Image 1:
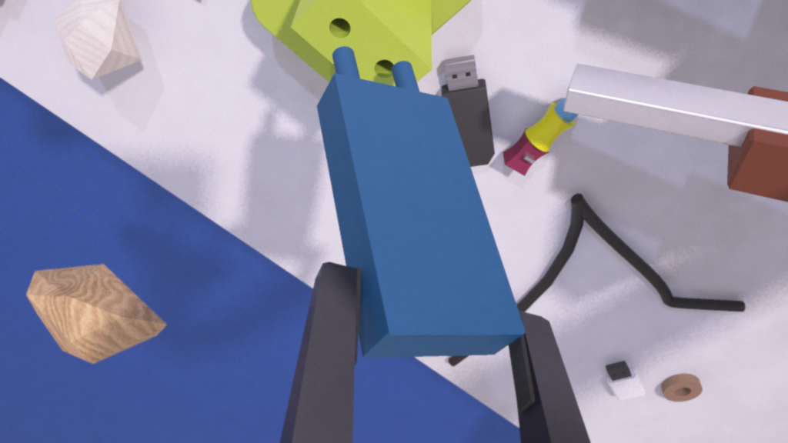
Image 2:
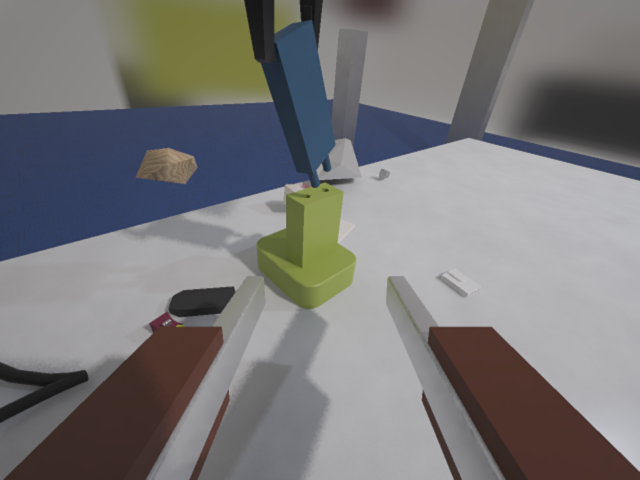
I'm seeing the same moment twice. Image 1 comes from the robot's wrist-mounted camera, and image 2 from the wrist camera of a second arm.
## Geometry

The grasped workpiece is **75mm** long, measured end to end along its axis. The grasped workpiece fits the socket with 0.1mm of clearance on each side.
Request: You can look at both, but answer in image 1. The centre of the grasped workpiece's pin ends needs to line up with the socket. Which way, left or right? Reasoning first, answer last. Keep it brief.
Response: Leading end at (372, 60), socket at (362, 48)
Gap along the axis ≈ 12.3 mm
Pushed straight in, it lands at (375, 37)
Its miss has a component of 11.2 px right
Scale that way ≈ 3.79 px/mm
Offset = 11.2 / 3.79 = 3.0 mm
Answer: Left
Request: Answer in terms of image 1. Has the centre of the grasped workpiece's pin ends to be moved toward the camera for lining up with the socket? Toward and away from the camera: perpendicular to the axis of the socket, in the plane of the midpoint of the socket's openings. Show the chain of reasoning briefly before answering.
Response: Image 1: leading end at (372, 60), socket at (362, 48)
Image 2: leading end at (322, 177), socket at (315, 193)
Let g be the gap along the axis, d the offset away from image 1's camera, and s the offset to the right in image 1
s ≈ 2.9 mm
In image 1 it looks 2.2 mm out along the axis: 0.47 g + 0.88 d - 0.02 s = 2.2
In image 2 it looks 9.6 mm out along the axis: 0.91 g + 0.08 d - 0.42 s = 9.6
Solving: g = 12.2 mm, d = -4.0 mm
Answer: No
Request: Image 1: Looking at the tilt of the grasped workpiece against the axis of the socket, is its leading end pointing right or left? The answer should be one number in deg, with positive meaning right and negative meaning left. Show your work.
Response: Leading end at (372, 60)
50 mm back along its center line: (417, 230)
If it were straight, that would be at (355, 190)
The difference has a component of 69.7 px right
At about 5.05 px/mm, that's 69.7 / 5.05 = 13.8 mm
Its rear end leans asin(13.8 / 50) = 16° that way, so its leading end points left
Answer: -16
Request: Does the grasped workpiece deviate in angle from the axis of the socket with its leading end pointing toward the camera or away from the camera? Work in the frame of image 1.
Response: Toward
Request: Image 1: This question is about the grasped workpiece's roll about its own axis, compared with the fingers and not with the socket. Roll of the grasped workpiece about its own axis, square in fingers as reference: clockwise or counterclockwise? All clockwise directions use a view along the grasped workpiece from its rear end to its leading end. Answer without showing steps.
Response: Clockwise
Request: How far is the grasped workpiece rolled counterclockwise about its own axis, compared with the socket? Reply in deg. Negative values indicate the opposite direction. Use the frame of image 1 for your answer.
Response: 19
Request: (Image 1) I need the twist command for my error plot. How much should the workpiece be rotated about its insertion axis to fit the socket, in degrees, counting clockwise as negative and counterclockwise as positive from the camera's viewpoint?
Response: -19°
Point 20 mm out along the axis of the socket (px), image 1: (356, 88)
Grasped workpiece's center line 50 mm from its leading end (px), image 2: (300, 94)
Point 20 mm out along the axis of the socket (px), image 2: (317, 163)
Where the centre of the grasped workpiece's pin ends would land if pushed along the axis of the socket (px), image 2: (320, 195)
